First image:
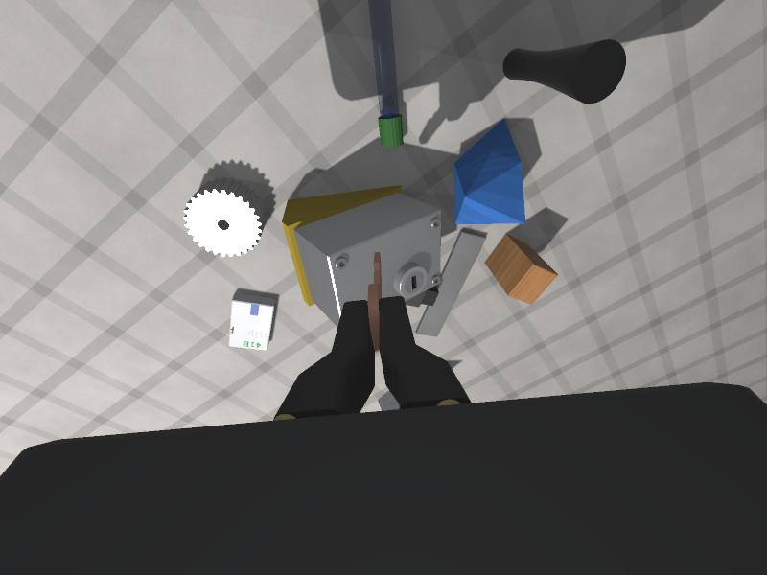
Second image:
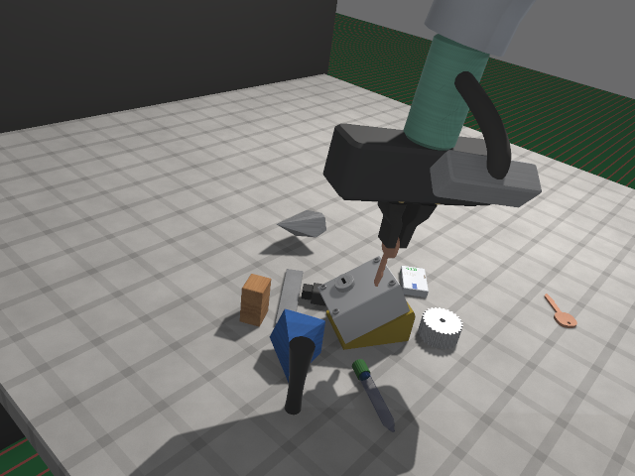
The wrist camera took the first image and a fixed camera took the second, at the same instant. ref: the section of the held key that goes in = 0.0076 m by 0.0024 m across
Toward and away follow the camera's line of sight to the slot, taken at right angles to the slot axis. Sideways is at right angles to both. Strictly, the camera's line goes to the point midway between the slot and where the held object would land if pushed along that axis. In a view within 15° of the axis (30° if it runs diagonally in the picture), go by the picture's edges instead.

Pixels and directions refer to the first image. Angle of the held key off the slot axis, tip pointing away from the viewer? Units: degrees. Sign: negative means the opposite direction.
24
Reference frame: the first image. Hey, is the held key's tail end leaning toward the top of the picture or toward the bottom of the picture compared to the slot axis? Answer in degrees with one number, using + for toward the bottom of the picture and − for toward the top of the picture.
25
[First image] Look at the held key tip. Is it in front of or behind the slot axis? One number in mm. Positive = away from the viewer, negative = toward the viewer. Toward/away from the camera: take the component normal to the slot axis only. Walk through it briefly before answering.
The first image: tip at (377, 254), slot at (414, 282)
The second image: tip at (376, 285), slot at (343, 280)
Let g be the gap along the axis, d the offset away from the first image's camera, and s the offset downward in the first image
s ≈ -1.7 mm
In the first image it looks -21.2 mm out along the axis: 0.76 g + 0.65 d = -21.2
In the second image it looks 24.7 mm across the axis (right is positive): -0.7 d + 0.71 s = 24.7
Solving: g = 3.8 mm, d = -37.0 mm
Answer: -37.0
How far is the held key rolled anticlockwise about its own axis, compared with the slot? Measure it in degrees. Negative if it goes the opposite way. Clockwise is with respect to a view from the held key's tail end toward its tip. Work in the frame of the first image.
2
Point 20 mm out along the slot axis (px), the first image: (439, 299)
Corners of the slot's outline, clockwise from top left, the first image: (411, 277), (416, 275), (416, 287), (412, 289)
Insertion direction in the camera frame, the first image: [-0.57, -0.43, 0.70]
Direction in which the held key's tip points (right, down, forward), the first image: [-0.01, -0.58, 0.81]
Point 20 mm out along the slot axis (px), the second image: (337, 266)
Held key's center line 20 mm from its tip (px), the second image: (382, 267)
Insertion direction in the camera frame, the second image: [0.34, 0.71, 0.62]
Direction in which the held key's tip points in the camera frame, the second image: [-0.23, 0.84, 0.49]
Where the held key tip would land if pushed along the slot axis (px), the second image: (377, 288)
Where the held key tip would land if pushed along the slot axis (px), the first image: (373, 251)
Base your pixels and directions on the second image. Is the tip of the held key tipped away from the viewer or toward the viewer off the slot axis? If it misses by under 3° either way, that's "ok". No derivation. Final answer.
Toward
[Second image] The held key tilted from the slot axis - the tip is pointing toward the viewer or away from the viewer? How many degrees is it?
4° toward
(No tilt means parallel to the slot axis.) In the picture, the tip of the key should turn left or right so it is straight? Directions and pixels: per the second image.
right
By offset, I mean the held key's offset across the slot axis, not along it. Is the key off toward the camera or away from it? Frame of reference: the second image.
toward
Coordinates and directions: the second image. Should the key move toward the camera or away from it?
away
